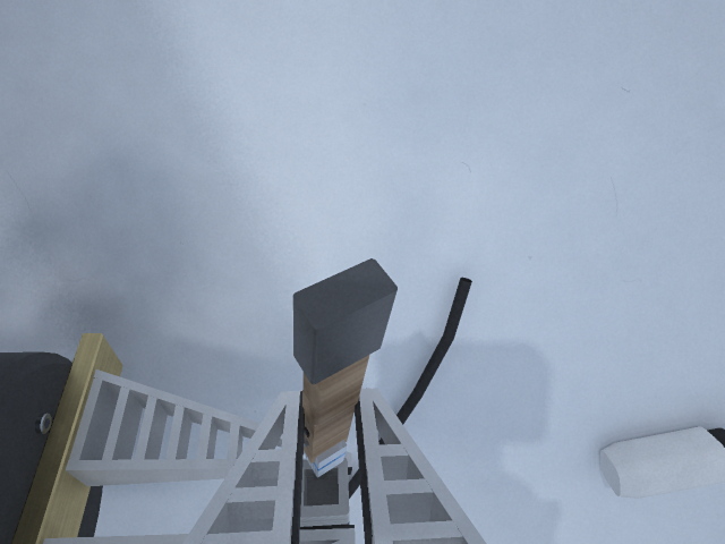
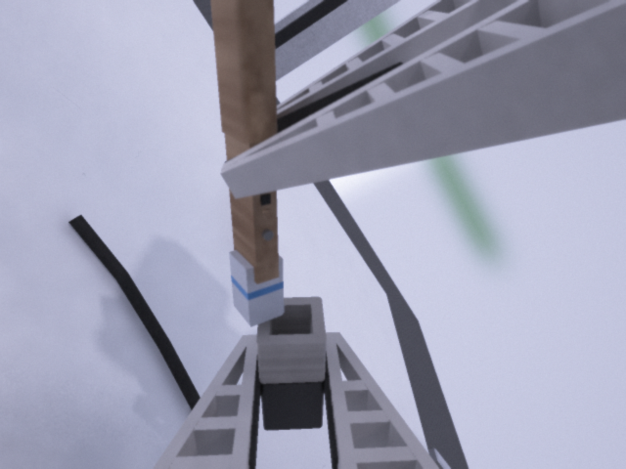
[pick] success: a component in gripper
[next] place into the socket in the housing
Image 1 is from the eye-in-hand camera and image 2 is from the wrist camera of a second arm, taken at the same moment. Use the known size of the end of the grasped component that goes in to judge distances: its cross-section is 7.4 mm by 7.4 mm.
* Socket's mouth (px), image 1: [321, 486]
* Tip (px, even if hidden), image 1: [322, 457]
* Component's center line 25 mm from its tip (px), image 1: [327, 420]
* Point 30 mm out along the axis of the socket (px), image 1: [313, 447]
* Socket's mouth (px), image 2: [291, 319]
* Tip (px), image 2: [258, 312]
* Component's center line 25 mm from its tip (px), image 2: [252, 194]
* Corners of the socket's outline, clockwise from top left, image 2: [270, 305], [311, 304], [313, 333], [269, 335]
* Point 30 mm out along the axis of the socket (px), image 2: [288, 183]
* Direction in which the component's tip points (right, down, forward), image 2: [-0.01, 0.89, 0.45]
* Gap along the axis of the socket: 1.7 mm
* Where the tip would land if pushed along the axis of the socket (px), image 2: [259, 318]
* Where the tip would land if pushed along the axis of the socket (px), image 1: [322, 459]

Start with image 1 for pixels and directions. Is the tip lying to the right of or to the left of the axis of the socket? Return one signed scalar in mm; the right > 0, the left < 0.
+1.5

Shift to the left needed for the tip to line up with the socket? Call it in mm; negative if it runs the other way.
+1.5

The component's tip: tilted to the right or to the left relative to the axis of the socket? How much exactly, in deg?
5° left

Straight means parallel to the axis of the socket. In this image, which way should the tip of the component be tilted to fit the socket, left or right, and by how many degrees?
Right, 5 degrees

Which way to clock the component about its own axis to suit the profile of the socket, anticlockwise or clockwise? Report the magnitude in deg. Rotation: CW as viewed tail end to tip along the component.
30° clockwise

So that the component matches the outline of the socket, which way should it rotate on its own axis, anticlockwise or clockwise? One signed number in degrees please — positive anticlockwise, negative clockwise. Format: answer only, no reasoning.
-30

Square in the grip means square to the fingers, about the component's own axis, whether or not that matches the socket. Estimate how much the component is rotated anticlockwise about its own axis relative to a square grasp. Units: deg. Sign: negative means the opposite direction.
+30

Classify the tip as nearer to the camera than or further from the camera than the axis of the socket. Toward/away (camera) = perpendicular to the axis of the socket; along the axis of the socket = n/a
Further

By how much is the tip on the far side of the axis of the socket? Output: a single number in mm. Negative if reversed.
+6.2

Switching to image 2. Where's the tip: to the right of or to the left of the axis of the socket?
Left

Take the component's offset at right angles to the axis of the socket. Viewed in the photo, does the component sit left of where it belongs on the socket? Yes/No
Yes
